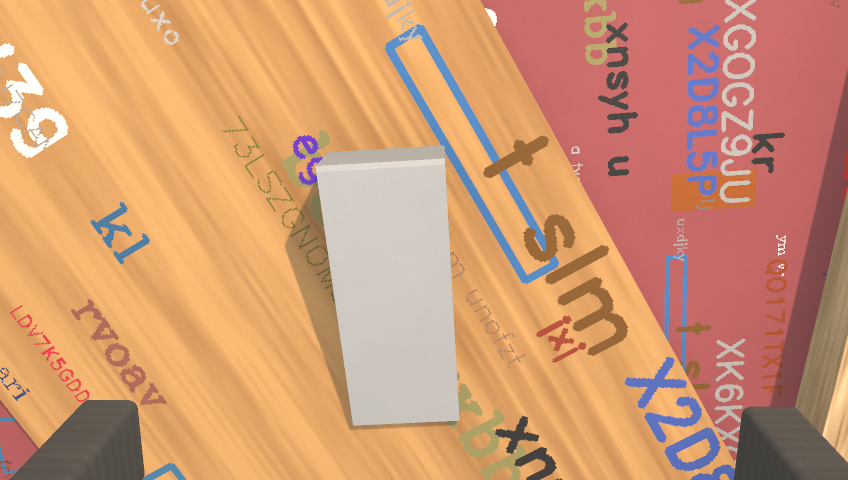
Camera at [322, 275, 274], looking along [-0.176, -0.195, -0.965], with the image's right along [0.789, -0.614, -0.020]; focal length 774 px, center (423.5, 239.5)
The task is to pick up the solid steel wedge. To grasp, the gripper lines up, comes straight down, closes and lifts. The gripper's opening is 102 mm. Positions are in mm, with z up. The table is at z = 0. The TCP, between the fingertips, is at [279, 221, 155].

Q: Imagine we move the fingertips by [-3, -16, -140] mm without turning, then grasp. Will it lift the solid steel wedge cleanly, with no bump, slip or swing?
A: Yes.

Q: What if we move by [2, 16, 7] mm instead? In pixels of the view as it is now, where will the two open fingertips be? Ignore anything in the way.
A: [67, 384] and [712, 390]

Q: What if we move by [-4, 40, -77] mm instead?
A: [136, 186] and [529, 188]

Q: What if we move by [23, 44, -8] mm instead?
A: [78, 150] and [695, 153]

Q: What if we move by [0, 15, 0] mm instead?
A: [79, 374] and [687, 380]
